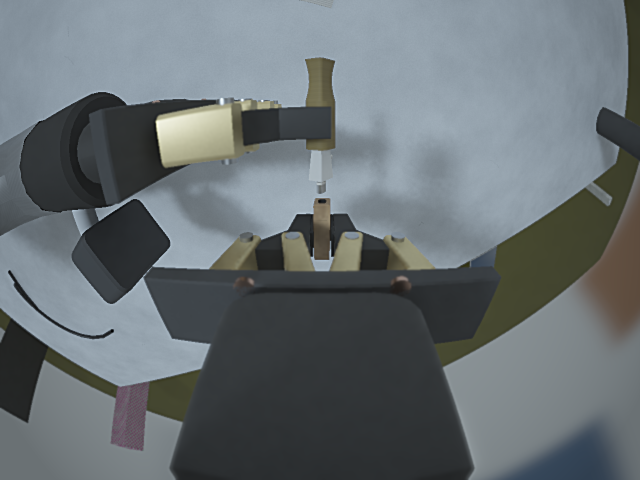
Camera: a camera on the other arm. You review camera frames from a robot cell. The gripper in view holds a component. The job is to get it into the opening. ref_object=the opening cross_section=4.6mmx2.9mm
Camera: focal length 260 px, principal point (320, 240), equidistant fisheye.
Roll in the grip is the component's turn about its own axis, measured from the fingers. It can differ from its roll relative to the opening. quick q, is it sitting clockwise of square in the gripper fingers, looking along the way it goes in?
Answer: yes
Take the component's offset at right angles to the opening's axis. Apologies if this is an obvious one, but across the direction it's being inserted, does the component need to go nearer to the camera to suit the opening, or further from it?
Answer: further
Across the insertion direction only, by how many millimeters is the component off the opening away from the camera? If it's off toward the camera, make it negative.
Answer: -3.6 mm
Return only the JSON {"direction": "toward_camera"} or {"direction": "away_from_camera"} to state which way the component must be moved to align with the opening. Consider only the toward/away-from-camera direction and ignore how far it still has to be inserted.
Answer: {"direction": "away_from_camera"}
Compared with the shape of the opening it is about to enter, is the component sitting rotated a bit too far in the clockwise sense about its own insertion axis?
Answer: Yes
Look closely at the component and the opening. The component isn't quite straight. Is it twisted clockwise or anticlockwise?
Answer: clockwise
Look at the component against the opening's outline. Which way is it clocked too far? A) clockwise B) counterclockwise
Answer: A
